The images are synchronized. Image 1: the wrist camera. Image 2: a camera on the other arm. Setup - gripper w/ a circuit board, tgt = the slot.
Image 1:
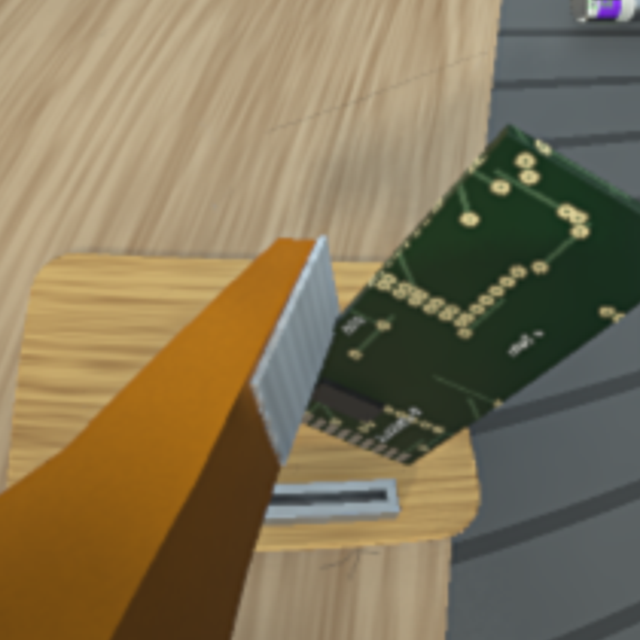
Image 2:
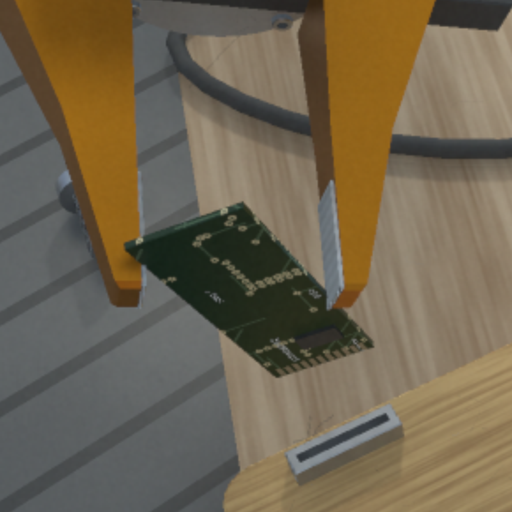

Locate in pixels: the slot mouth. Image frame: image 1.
(324, 498)
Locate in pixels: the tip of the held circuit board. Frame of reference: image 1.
(339, 434)
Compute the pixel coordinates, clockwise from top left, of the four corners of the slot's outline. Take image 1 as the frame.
(259, 494), (386, 488), (388, 500), (260, 506)
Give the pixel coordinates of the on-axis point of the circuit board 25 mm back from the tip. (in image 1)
(416, 368)
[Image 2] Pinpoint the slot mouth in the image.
(343, 437)
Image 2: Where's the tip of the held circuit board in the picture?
(324, 360)
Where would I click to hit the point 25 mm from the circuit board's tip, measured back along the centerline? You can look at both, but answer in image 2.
(276, 313)
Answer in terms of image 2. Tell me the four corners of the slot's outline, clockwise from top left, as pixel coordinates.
(295, 455), (385, 412), (390, 420), (299, 463)
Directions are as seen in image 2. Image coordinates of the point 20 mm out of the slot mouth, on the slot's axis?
(333, 397)
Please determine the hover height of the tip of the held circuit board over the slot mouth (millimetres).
36.7
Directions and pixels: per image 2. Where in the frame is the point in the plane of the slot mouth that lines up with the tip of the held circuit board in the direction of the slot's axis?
(343, 438)
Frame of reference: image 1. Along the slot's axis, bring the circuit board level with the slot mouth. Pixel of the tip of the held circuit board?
(324, 497)
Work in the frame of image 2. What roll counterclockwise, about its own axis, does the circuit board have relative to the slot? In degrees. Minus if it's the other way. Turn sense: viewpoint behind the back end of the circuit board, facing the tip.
-19
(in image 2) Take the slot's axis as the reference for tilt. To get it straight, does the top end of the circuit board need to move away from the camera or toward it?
Away
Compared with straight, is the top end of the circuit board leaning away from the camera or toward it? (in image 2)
Toward
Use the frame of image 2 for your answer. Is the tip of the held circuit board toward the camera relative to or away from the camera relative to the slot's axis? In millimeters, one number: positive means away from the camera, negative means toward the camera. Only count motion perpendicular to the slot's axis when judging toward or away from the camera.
-0.2
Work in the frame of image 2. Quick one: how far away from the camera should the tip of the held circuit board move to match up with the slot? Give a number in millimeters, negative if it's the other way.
+0.2
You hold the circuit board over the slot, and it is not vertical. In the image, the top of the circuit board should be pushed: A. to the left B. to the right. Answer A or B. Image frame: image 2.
B
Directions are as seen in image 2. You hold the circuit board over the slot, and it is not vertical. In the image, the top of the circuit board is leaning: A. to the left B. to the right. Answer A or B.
A
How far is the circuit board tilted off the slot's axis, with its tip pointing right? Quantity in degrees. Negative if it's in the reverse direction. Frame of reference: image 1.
-17
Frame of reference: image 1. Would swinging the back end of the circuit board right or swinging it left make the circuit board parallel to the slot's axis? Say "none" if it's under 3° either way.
Left
